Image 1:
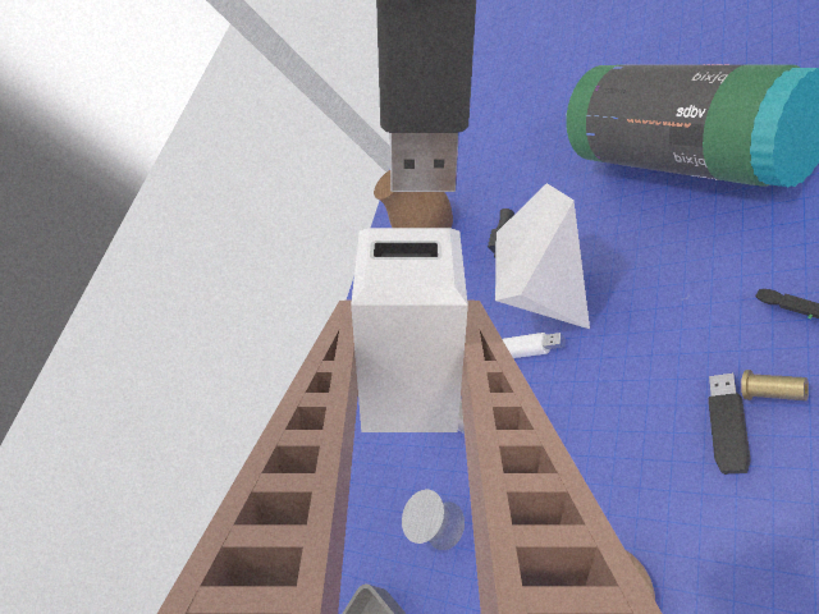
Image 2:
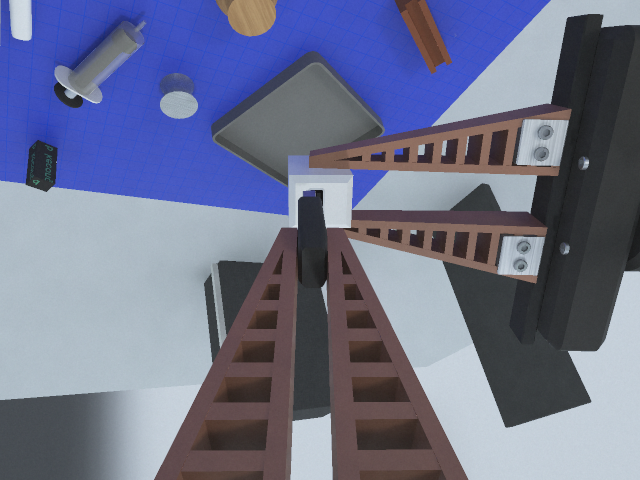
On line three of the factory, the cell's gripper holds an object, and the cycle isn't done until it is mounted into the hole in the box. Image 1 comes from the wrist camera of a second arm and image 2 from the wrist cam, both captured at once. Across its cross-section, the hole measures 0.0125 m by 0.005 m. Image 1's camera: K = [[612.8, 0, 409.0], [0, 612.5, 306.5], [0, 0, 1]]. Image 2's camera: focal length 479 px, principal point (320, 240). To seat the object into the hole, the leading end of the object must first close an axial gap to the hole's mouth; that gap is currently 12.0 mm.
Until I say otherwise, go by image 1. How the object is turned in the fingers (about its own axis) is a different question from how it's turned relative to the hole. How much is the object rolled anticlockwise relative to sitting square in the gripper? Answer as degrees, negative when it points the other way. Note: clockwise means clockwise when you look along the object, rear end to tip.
0

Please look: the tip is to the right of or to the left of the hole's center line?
Right

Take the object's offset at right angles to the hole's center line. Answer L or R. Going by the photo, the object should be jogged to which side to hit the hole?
L

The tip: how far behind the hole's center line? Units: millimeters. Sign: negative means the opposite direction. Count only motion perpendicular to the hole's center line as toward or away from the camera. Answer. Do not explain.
3.4

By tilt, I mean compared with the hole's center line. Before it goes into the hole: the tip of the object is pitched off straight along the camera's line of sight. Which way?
Toward the lens

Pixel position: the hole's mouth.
(405, 250)

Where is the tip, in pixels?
(423, 186)

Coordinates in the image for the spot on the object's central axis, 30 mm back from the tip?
(425, 13)

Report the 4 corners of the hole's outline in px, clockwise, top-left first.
(374, 242), (437, 242), (438, 257), (373, 257)

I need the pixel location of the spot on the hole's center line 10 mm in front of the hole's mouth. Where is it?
(405, 205)

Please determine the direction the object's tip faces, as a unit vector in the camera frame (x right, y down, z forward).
[0.00, 0.78, 0.63]

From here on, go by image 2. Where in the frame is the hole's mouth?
(316, 205)

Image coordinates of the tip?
(309, 207)

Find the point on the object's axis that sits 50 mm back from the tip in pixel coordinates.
(313, 266)

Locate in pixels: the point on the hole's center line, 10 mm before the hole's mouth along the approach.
(318, 214)

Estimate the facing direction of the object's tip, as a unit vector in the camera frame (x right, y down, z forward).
[-0.04, -0.36, 0.93]

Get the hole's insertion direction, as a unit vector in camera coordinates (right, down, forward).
[-0.08, -0.36, 0.93]

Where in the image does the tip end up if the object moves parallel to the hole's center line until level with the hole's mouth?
(307, 197)

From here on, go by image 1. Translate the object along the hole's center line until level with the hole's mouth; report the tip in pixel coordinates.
(422, 240)

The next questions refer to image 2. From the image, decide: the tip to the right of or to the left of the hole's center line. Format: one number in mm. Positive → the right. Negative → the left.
-2.6

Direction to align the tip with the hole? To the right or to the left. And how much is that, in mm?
Right, 2.6 mm
